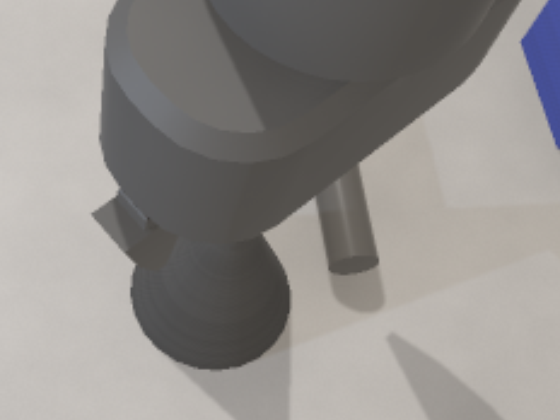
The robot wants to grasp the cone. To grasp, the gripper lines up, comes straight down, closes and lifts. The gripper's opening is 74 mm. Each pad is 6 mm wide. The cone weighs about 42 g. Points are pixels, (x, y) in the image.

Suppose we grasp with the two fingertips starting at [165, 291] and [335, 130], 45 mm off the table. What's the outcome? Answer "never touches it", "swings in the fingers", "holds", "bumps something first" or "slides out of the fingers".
holds
